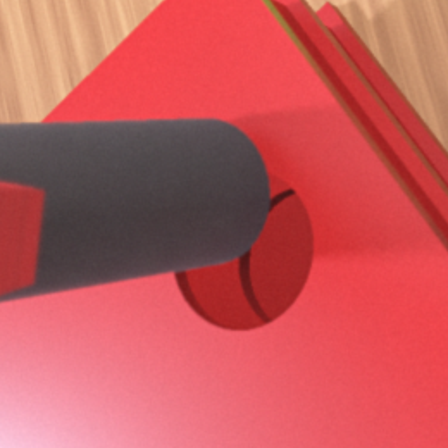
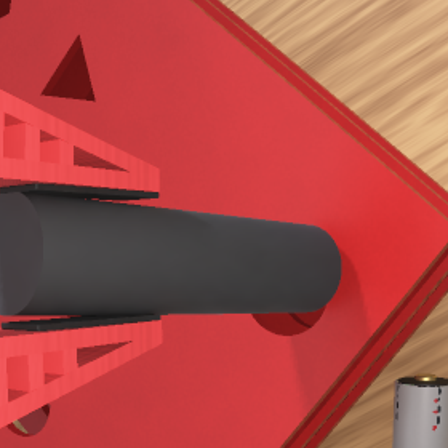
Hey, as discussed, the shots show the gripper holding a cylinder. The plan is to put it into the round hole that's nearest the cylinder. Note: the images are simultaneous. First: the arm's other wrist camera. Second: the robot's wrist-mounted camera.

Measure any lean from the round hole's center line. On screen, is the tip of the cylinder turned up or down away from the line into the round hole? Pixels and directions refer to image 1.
up
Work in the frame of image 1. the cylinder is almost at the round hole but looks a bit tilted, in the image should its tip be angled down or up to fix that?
its tip should be angled down.
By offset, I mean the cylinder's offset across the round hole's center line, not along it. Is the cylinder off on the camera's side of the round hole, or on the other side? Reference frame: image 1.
the other side
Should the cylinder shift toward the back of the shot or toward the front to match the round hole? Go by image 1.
Toward the front
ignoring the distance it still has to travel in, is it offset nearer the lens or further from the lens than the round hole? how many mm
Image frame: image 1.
further from the lens, 4.3 mm
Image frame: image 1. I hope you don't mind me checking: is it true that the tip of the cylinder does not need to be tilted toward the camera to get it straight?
Yes
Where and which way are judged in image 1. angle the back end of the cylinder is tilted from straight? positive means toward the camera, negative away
-2°
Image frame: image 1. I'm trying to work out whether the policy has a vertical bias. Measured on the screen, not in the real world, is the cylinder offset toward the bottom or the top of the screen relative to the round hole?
Top
